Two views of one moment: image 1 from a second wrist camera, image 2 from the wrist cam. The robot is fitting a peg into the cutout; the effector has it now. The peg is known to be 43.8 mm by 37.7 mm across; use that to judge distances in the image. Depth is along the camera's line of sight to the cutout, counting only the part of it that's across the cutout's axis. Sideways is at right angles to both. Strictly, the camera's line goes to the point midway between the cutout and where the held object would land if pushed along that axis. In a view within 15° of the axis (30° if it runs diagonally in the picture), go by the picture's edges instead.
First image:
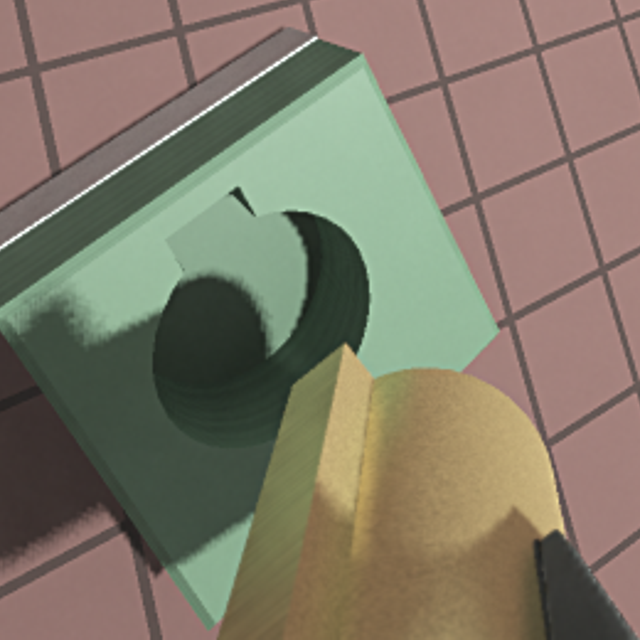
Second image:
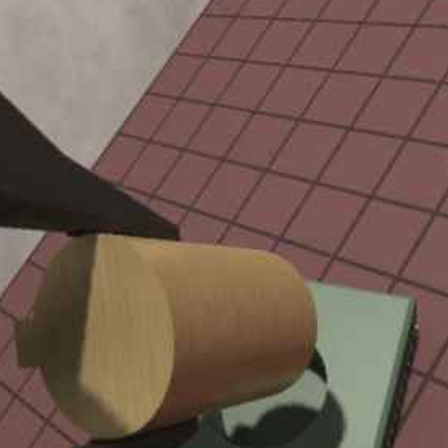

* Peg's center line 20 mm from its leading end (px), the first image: [423, 622]
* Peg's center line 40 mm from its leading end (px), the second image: [135, 334]
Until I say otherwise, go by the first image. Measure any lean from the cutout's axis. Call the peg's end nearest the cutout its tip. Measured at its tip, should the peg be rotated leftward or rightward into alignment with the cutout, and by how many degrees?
Leftward, 27°
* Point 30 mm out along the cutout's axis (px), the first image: [338, 411]
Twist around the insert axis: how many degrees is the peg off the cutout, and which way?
11°, counterclockwise
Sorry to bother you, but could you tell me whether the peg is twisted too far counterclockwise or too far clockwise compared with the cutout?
Counterclockwise
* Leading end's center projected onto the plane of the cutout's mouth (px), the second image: [289, 382]
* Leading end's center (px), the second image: [253, 324]
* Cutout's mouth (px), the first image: [269, 326]
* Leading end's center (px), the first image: [426, 496]
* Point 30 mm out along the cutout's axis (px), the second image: [236, 351]
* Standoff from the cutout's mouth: 45.7 mm
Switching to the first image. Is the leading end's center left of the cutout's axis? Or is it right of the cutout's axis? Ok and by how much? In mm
Right, 1.8 mm
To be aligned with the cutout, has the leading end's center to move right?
No
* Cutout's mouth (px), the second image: [262, 384]
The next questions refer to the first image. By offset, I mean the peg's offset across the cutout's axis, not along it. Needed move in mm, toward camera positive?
9.0 mm
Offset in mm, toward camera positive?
-9.0 mm
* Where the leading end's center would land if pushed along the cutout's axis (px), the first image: [302, 349]
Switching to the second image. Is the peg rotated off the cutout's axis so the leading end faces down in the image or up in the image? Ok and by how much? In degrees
Up, 24°
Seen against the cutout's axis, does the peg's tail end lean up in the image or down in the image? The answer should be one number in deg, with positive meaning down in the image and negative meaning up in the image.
+24
